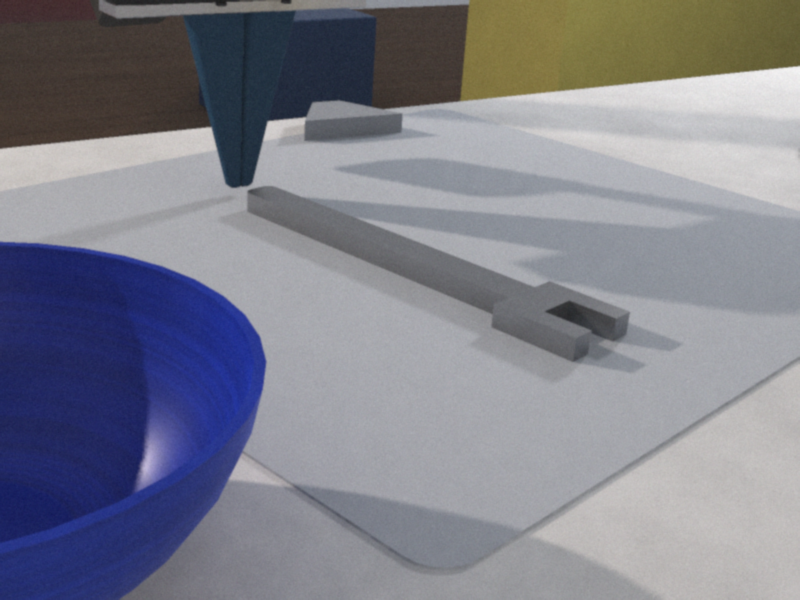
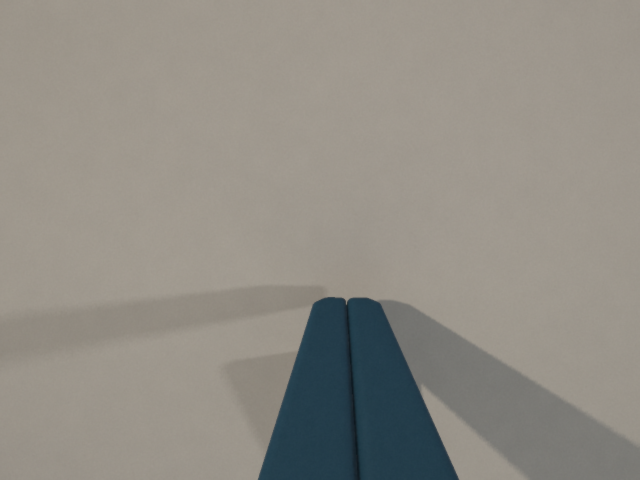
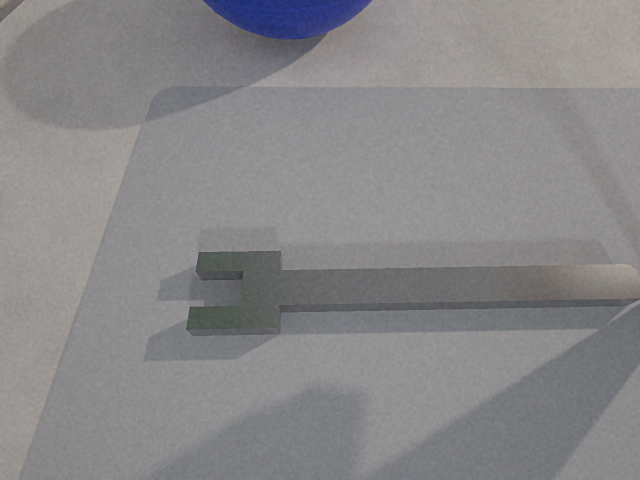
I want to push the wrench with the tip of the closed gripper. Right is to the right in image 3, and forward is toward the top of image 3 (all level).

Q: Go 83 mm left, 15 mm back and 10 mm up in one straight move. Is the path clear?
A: No.
